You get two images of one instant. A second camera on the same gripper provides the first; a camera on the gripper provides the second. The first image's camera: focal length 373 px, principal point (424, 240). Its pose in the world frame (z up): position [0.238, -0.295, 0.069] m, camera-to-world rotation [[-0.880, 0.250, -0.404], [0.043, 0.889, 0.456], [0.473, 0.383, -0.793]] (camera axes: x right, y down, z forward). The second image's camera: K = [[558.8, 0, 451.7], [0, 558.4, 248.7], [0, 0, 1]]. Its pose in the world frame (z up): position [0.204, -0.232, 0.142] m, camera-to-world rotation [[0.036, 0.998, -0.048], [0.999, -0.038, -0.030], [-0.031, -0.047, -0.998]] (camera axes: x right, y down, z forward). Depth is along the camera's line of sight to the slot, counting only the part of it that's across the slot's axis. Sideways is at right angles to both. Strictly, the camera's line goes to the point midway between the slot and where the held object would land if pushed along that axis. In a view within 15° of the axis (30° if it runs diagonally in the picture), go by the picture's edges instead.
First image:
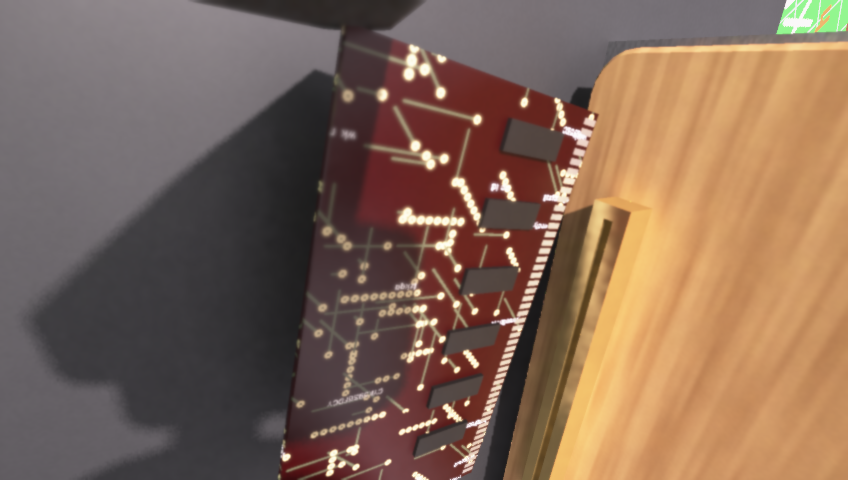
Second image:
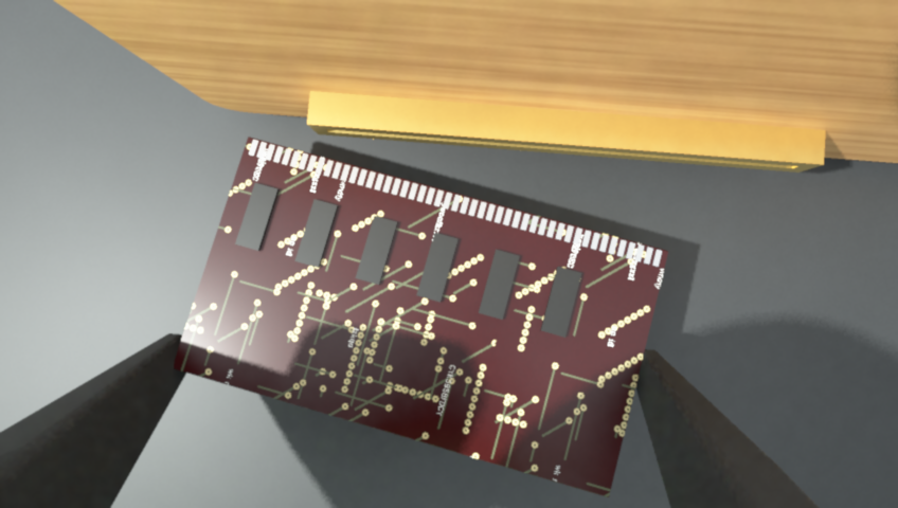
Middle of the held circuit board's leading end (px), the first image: (522, 321)
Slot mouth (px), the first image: (558, 396)
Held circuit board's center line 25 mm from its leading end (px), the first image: (441, 335)
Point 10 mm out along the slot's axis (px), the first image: (529, 409)
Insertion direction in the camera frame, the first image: [0.88, -0.14, 0.46]
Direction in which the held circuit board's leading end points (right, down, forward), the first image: [0.82, 0.01, 0.57]
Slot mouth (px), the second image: (557, 148)
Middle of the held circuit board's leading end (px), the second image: (454, 193)
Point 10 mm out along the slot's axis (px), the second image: (554, 195)
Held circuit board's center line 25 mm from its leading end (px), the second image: (423, 300)
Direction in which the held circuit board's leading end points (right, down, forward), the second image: [0.27, -0.96, 0.10]
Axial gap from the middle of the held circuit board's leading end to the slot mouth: 10 mm
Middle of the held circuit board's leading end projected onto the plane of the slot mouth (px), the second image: (458, 149)
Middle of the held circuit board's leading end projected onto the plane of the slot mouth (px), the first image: (552, 311)
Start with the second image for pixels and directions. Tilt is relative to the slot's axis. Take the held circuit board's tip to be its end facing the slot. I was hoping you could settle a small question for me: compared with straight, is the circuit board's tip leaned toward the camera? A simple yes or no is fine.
No
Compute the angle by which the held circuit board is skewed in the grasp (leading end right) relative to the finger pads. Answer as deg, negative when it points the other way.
14
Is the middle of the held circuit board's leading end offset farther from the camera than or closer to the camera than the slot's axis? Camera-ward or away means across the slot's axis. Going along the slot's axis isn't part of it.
Farther
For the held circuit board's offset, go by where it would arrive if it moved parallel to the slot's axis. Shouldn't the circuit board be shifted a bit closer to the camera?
Yes
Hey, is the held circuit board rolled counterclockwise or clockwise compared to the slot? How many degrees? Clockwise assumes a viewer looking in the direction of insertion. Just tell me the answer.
0°
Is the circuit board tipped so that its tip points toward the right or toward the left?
Its tip points toward the right.
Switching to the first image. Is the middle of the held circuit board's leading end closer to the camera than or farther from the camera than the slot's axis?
Closer
